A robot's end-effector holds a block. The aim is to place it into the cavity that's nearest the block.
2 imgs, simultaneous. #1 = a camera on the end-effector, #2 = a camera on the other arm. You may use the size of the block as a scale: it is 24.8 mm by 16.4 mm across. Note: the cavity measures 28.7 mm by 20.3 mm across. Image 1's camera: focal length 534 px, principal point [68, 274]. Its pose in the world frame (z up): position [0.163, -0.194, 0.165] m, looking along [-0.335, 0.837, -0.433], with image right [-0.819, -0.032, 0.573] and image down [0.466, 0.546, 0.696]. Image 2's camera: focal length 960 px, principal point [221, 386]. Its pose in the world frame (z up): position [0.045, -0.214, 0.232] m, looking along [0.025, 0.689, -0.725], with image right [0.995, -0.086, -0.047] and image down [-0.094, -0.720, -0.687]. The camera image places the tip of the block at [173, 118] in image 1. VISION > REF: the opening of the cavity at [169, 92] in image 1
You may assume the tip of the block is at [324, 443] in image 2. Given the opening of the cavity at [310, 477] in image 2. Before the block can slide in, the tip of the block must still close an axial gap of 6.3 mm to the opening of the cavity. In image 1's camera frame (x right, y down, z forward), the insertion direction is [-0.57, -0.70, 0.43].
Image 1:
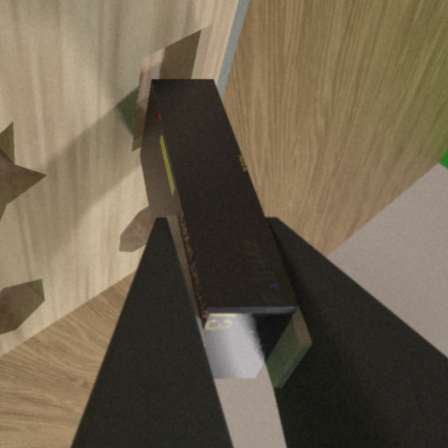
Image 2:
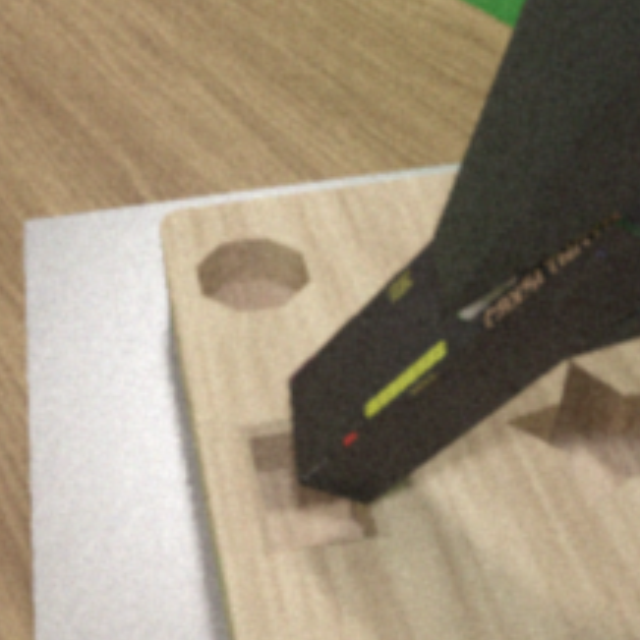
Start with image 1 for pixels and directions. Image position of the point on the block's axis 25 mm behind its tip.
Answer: [189, 176]

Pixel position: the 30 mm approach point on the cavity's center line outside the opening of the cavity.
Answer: [246, 155]

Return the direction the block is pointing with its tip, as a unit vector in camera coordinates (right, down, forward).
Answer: [-0.03, -0.77, 0.64]

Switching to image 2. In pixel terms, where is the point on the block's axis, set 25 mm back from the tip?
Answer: [406, 373]

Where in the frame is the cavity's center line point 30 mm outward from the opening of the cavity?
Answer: [314, 372]

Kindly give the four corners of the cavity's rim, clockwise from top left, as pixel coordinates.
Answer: [247, 431], [342, 417], [379, 528], [274, 545]

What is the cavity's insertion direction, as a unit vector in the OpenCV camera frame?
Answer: [0.05, 0.69, 0.72]

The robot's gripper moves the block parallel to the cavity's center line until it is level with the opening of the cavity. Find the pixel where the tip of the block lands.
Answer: [323, 463]

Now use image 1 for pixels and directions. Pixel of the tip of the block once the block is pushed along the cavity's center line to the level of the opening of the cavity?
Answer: [159, 105]

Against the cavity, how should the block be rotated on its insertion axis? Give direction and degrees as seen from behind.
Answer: Anticlockwise 6°

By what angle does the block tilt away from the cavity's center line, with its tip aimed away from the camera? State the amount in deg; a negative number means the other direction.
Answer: 29

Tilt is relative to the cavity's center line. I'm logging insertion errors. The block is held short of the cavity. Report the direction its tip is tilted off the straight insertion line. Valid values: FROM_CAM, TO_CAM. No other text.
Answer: FROM_CAM

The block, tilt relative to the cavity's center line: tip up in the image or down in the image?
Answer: up

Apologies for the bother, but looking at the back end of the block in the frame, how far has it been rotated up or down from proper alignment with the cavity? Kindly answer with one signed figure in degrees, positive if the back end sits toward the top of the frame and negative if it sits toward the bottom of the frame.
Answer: -18°

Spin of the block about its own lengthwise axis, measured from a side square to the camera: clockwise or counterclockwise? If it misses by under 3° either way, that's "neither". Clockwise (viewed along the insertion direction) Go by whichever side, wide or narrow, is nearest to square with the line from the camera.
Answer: clockwise

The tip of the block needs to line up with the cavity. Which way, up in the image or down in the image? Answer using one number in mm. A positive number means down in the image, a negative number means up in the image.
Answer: -4.5

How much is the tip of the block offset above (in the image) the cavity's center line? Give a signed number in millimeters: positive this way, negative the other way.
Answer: -4.5
